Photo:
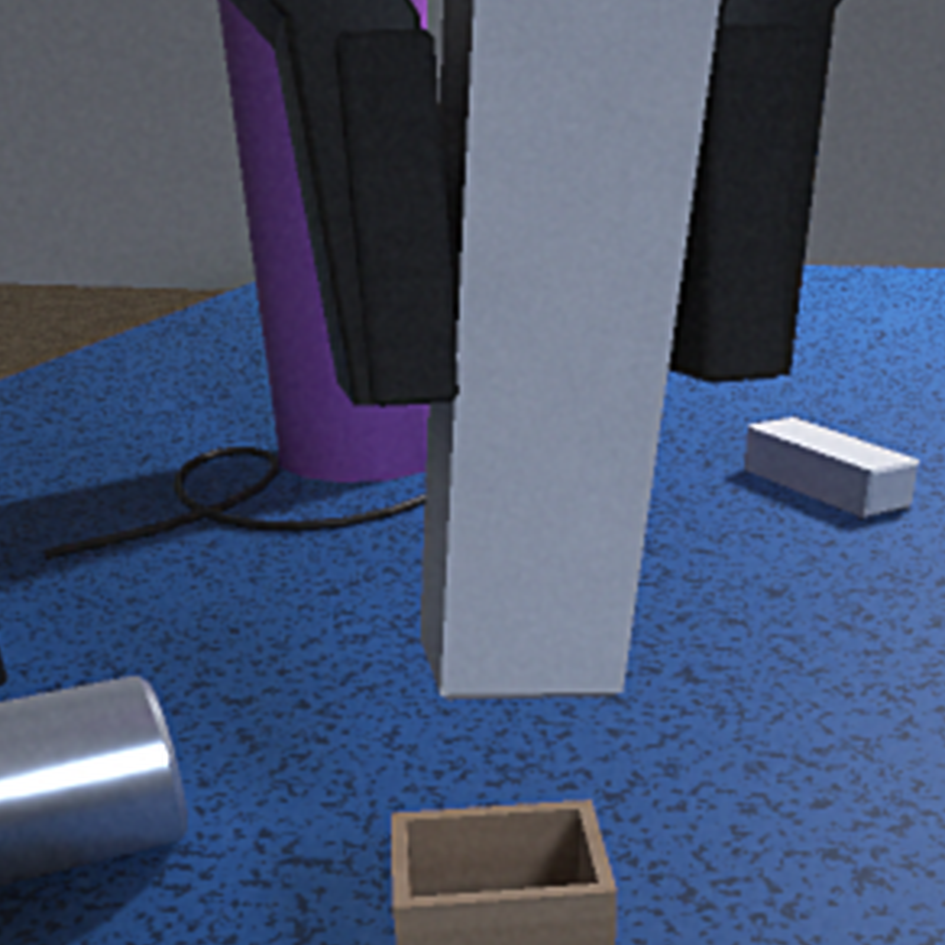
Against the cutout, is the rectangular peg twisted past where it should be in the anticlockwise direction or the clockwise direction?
anticlockwise
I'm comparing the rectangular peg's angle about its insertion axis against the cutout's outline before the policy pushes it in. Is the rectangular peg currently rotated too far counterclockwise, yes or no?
Yes.
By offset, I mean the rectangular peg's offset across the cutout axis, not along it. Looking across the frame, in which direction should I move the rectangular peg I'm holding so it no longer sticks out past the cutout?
To the left.
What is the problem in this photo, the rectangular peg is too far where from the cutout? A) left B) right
B
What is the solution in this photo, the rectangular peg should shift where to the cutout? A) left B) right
A
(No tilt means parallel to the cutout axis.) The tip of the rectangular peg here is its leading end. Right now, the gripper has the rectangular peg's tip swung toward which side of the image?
Left
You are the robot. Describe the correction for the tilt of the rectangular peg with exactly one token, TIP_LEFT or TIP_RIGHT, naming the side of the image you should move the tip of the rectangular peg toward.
TIP_RIGHT
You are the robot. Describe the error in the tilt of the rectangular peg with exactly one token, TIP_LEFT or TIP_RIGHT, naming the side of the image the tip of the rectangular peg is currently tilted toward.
TIP_LEFT
